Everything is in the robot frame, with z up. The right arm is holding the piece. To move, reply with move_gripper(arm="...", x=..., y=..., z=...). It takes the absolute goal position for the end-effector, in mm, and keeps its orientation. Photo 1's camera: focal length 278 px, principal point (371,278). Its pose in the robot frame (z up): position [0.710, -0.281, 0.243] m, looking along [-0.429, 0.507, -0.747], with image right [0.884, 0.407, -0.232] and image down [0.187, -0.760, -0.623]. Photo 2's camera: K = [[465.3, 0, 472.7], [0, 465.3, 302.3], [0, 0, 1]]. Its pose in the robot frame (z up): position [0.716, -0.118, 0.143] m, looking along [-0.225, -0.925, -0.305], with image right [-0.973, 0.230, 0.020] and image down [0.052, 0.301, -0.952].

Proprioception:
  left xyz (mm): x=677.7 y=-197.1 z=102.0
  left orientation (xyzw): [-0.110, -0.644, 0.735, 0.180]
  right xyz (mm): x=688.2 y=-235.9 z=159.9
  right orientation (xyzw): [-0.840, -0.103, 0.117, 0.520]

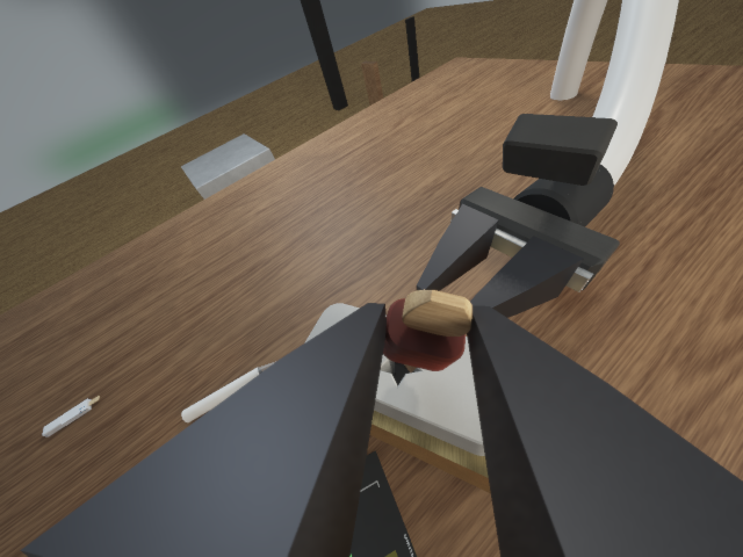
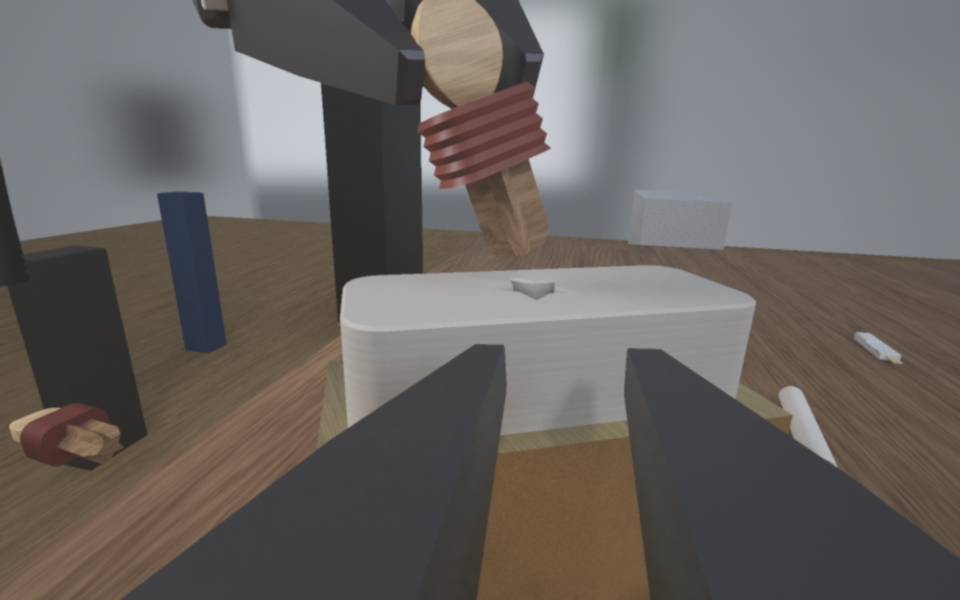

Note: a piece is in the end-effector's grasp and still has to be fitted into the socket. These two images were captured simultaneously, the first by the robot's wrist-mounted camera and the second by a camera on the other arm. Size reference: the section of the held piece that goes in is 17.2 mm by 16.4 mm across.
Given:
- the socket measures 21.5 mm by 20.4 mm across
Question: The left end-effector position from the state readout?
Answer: x=677.7 y=-197.1 z=102.0
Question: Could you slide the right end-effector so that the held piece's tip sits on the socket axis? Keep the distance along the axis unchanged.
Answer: move_gripper(arm="right", x=683.2, y=-237.0, z=159.9)
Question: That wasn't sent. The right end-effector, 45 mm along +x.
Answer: move_gripper(arm="right", x=733.2, y=-235.9, z=159.9)
